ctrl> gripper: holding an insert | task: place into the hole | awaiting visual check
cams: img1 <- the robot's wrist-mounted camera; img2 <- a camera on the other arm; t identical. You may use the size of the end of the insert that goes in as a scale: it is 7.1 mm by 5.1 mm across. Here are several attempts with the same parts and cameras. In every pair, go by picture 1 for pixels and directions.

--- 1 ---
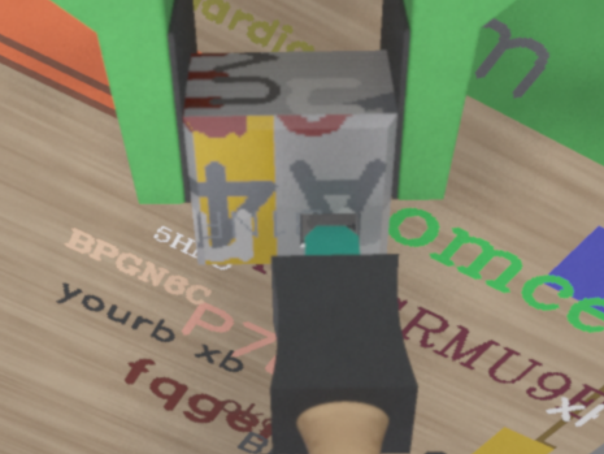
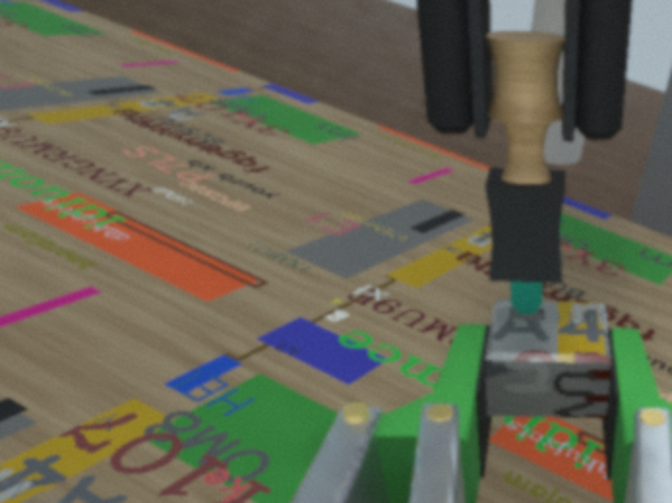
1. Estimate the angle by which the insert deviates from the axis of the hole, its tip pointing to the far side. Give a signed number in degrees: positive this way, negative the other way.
0

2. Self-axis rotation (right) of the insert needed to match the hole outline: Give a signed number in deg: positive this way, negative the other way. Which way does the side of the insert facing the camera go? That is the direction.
0

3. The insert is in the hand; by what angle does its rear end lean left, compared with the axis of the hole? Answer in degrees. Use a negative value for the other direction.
0
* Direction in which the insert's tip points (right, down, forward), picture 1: [-0.01, -0.62, 0.78]

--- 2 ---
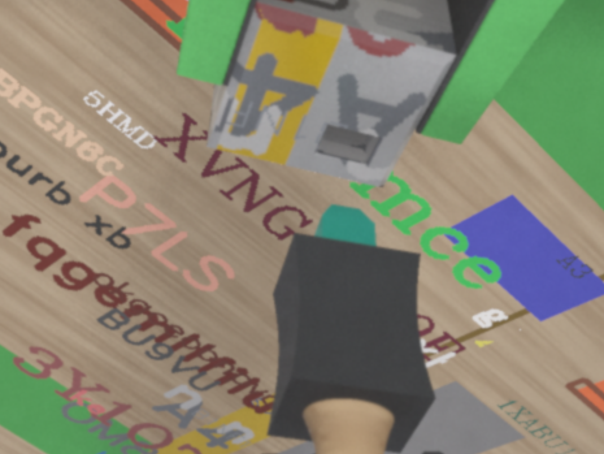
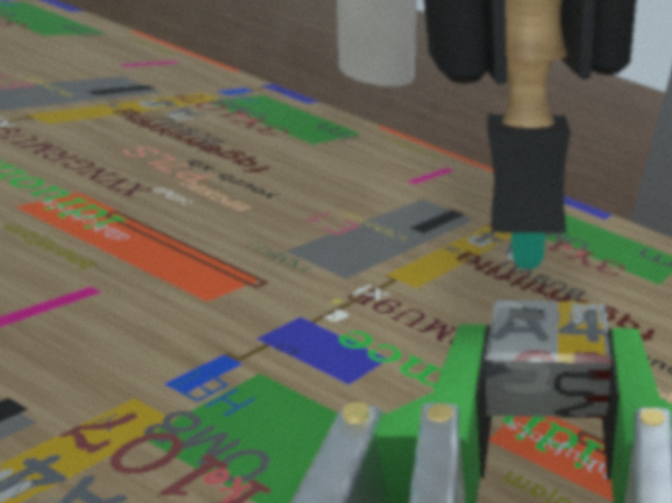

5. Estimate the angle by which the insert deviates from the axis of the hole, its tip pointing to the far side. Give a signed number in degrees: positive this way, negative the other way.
0

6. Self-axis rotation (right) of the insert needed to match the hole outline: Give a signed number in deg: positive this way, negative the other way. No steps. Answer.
+4

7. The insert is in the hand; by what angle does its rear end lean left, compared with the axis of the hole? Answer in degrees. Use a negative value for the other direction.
0
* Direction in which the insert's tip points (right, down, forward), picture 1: [0.02, -0.70, 0.72]

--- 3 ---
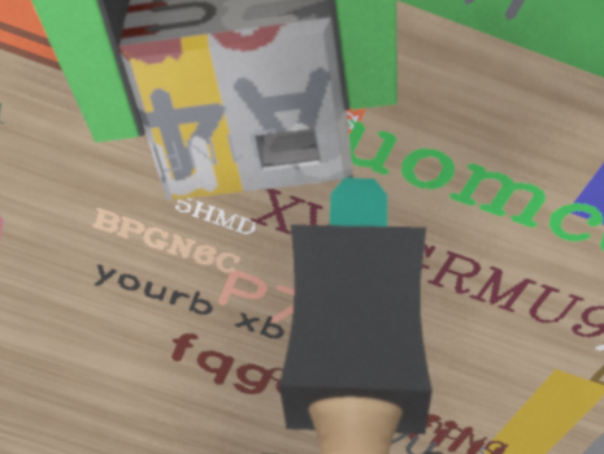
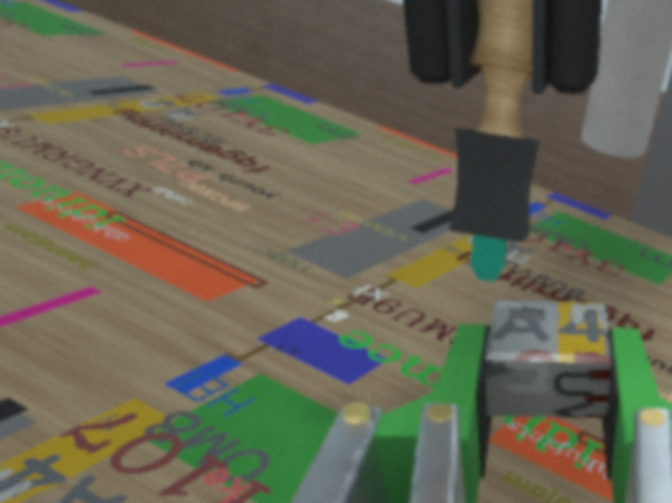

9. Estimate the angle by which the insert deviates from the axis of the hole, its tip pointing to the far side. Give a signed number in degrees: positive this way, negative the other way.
-14

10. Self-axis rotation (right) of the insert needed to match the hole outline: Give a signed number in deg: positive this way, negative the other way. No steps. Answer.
-5

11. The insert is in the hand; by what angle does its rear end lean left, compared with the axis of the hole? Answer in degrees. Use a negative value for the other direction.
+5
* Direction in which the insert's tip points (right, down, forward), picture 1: [0.06, -0.80, 0.60]

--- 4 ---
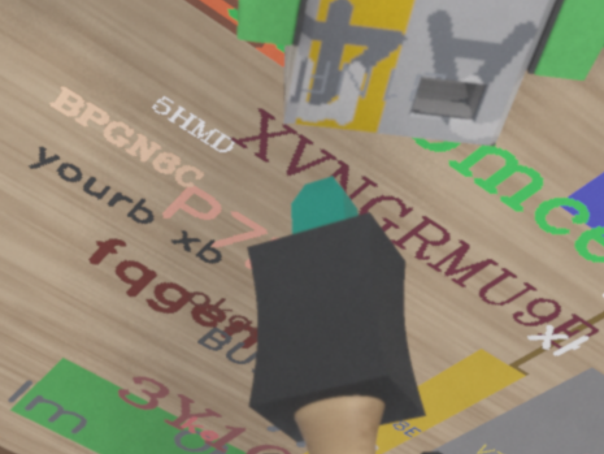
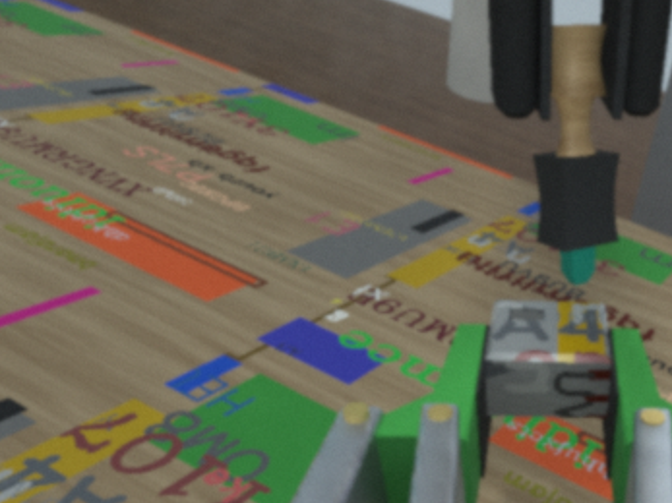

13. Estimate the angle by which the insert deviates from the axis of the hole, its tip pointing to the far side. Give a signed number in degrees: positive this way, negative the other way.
-9

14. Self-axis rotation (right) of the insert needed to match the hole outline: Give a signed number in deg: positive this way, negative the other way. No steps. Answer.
+34

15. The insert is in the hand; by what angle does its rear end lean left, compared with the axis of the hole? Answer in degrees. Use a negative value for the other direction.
-1
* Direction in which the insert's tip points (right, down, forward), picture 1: [-0.04, -0.79, 0.61]

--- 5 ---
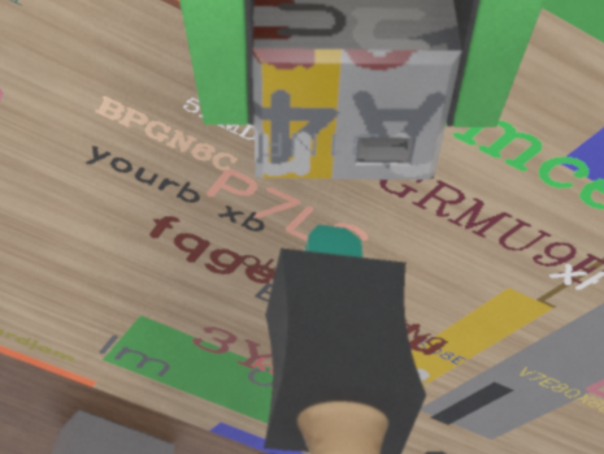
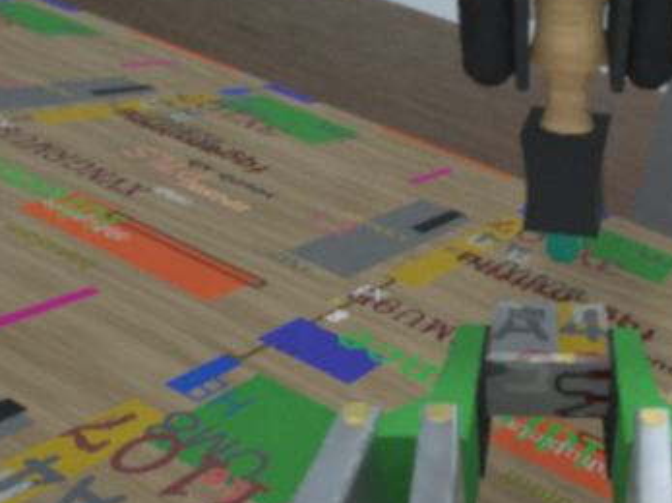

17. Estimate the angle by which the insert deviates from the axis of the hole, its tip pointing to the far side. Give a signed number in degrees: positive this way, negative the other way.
+11

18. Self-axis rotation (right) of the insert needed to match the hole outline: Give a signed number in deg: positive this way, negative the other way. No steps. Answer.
-9

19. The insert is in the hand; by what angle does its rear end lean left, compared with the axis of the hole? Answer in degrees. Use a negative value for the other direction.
-2
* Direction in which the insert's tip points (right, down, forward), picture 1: [-0.01, -0.62, 0.78]

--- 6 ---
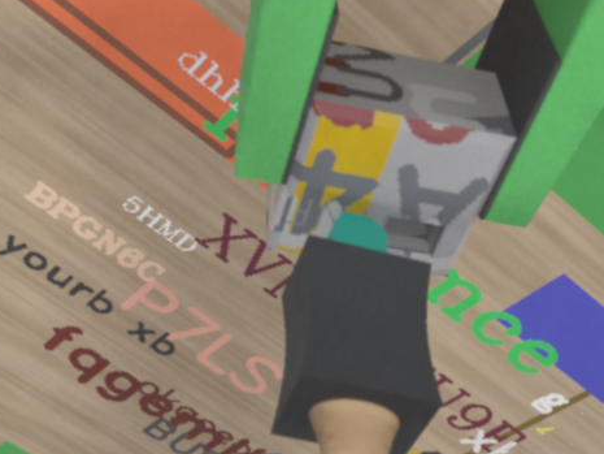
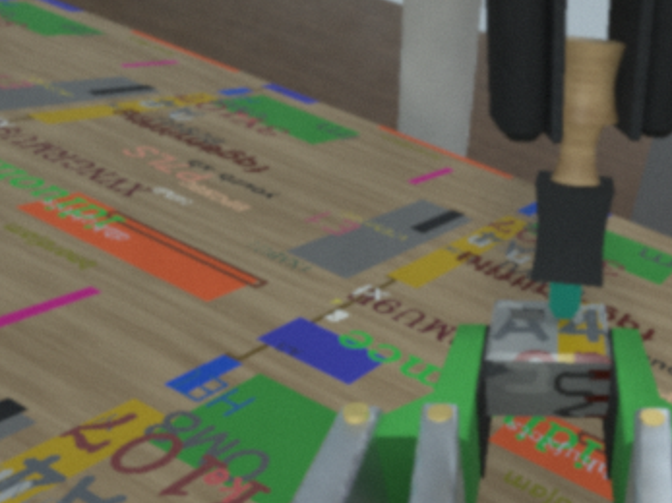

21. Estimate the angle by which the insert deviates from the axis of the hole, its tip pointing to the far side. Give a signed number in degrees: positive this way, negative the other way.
-3

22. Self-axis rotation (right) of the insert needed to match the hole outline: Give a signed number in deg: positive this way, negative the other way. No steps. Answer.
-2

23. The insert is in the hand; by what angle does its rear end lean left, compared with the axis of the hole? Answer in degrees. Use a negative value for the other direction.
+4
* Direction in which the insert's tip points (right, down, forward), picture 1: [0.05, -0.67, 0.74]
